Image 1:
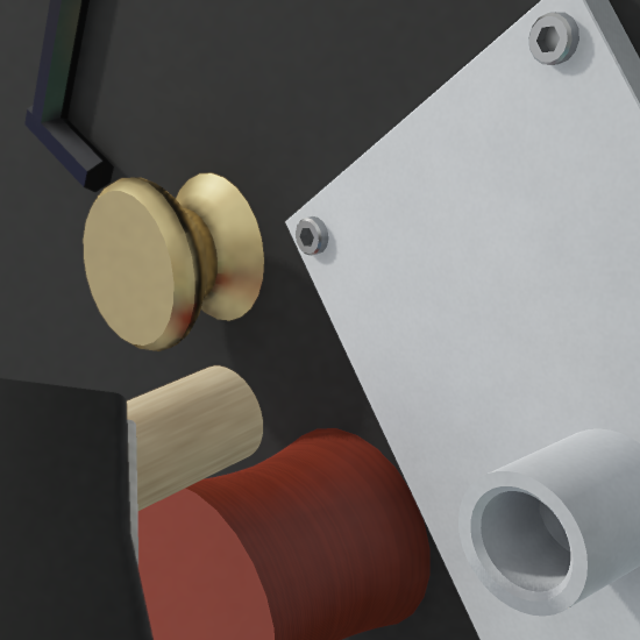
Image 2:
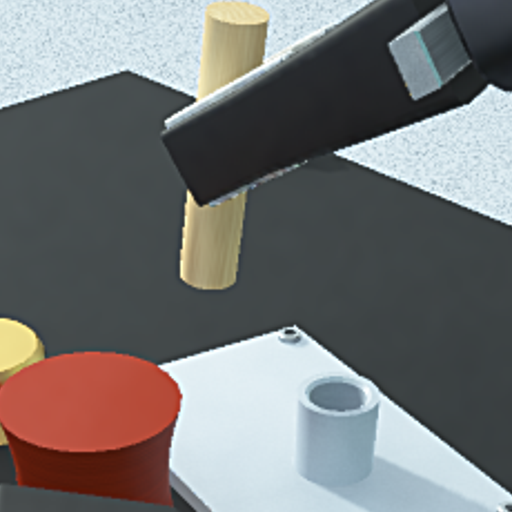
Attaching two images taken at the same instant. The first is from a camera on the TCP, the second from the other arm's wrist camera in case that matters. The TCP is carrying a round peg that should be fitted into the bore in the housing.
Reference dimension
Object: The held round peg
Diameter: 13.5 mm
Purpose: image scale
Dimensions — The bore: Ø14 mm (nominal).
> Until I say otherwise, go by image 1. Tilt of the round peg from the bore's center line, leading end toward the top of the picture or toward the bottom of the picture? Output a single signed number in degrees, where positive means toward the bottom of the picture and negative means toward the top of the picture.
-5
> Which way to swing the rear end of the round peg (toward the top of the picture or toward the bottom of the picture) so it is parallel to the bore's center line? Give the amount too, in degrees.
5° up
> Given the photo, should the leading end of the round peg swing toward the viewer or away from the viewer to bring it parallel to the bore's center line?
Toward
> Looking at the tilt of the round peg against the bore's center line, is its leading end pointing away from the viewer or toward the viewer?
Away
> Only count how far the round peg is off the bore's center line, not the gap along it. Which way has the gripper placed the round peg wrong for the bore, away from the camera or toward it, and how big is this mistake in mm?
Away from the camera, 19 mm.
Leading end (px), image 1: (227, 412)
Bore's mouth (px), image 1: (519, 543)
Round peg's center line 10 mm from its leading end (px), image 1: (174, 436)
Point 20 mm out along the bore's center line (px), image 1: (416, 597)
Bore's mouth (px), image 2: (338, 393)
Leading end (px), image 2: (207, 275)
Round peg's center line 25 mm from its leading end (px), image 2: (218, 177)
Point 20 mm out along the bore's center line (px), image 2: (344, 318)
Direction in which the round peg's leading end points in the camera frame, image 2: [-0.10, 0.73, 0.67]
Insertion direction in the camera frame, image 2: [0.00, 0.76, 0.65]
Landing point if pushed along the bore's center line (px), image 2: (207, 354)
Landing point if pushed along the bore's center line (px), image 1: (338, 374)
